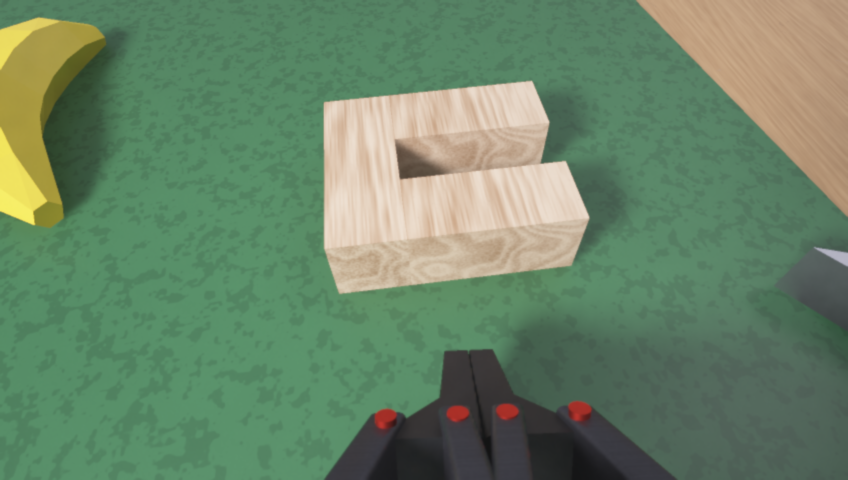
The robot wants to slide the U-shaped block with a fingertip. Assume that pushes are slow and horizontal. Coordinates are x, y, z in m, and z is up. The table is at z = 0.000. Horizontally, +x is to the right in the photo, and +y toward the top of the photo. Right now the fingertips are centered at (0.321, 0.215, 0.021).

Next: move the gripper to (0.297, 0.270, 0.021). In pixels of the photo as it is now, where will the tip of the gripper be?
(391, 228)

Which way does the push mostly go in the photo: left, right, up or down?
up

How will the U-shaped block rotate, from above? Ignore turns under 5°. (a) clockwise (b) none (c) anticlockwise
a

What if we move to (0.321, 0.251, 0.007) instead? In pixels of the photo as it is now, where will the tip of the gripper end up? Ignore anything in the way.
(461, 295)

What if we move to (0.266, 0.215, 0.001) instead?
(290, 407)
